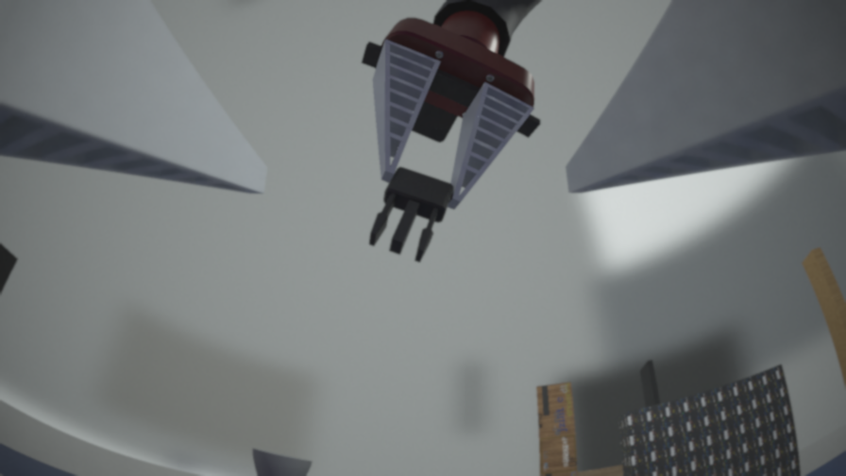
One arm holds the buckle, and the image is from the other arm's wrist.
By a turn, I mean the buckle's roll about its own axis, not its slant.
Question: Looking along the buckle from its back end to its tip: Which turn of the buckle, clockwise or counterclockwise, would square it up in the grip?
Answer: counterclockwise

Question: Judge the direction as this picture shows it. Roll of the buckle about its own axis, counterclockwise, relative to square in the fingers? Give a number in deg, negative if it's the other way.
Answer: 10

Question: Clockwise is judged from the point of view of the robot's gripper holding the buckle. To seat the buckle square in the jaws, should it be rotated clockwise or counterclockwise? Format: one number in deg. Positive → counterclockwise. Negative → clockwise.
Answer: 10

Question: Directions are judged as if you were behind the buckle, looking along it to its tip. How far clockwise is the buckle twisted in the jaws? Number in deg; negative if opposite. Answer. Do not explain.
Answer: 10
